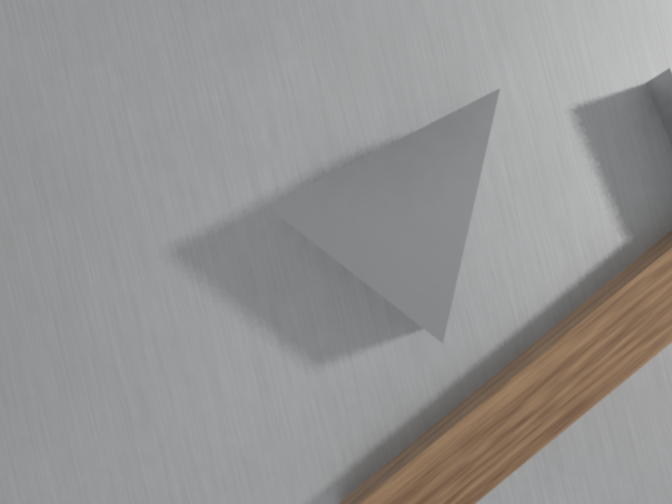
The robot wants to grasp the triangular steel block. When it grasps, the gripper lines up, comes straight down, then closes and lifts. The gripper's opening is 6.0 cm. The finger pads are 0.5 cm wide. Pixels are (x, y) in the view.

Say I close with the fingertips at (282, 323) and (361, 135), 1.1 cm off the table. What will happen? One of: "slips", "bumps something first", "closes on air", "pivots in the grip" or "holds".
slips
